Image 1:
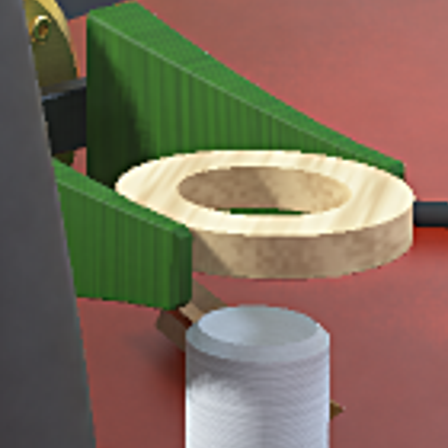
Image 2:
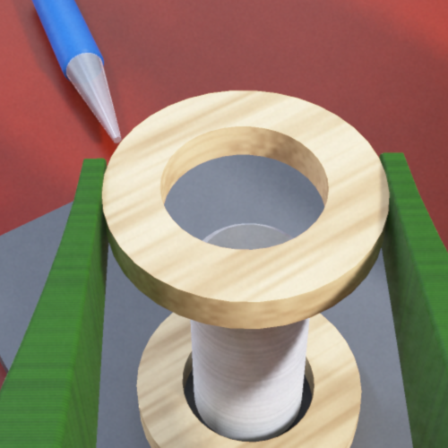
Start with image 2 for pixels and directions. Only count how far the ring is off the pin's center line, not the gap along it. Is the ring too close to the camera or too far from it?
Too close
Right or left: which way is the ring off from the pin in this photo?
It's off to the left.
